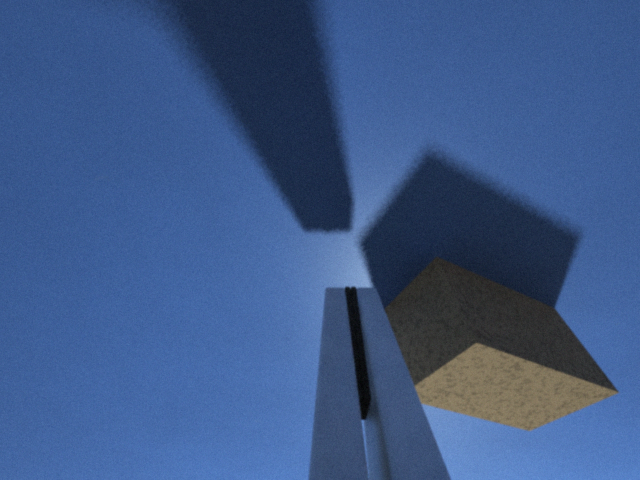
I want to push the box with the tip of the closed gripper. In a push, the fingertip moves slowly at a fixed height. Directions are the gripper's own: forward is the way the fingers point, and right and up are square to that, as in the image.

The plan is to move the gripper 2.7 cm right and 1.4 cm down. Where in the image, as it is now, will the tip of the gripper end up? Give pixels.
(428, 325)

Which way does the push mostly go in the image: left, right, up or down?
right

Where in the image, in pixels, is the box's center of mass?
(485, 347)

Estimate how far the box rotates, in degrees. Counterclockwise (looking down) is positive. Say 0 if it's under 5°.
0
